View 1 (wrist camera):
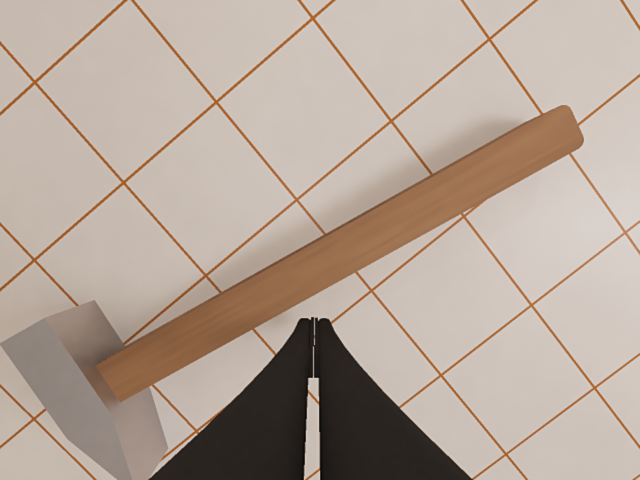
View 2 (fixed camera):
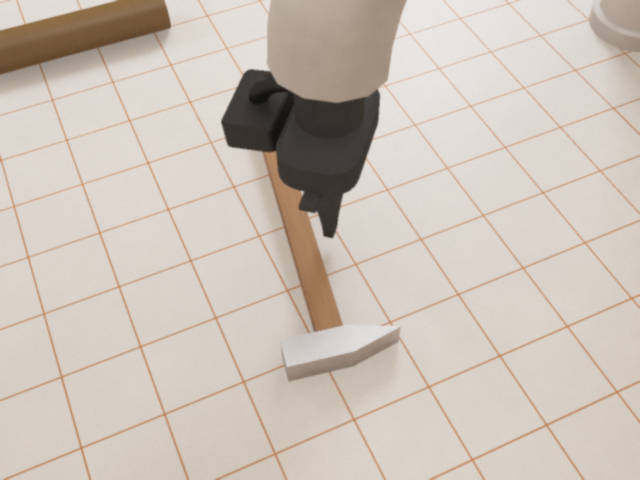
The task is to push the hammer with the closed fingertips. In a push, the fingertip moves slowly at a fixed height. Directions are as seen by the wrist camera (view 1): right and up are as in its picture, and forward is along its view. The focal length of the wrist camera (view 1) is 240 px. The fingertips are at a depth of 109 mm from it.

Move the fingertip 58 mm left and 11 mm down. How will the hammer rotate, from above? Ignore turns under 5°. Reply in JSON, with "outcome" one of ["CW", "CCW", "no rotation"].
{"outcome": "CCW"}
